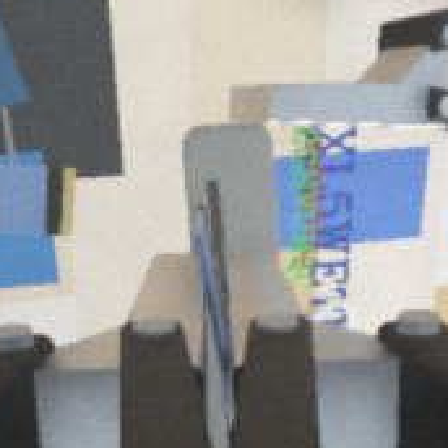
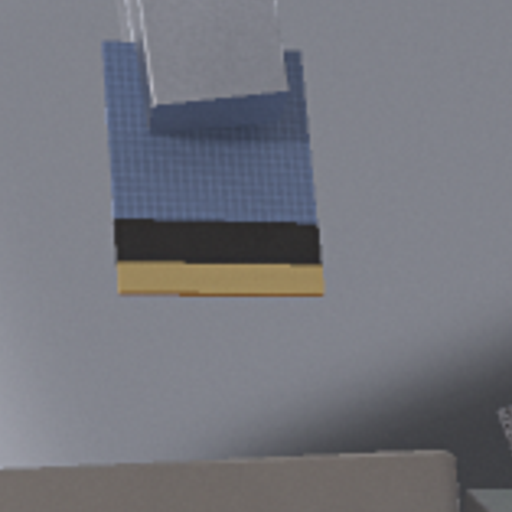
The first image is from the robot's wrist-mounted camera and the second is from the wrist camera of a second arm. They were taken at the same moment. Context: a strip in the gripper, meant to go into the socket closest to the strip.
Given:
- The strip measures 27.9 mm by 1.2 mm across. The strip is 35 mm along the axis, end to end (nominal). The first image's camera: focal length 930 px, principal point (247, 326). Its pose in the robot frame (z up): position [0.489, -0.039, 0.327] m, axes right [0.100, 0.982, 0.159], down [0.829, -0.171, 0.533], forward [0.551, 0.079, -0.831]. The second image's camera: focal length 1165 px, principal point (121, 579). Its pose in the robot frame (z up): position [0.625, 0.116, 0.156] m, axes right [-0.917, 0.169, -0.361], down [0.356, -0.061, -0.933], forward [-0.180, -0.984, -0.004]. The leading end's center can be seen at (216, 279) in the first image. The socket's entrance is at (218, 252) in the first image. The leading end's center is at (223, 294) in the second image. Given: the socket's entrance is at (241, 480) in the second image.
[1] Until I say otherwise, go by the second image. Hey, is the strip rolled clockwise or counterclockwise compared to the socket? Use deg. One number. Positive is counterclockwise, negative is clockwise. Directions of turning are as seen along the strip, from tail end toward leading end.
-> 5.9
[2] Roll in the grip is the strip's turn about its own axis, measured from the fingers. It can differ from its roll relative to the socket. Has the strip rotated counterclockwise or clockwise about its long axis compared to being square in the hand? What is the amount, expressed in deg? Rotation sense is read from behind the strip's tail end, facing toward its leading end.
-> Counterclockwise, 8.3°
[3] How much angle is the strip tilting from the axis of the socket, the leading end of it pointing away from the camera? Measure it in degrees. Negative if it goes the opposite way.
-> 0.0
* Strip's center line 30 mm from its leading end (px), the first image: (215, 323)
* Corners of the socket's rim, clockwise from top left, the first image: (206, 180), (218, 179), (229, 321), (217, 322)
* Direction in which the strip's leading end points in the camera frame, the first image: [-0.03, -0.26, 0.97]
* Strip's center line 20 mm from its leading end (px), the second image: (211, 152)
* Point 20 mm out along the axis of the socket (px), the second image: (228, 330)
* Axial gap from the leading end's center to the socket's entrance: 25.1 mm
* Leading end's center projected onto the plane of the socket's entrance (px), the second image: (238, 481)
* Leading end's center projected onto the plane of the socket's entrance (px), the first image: (216, 253)
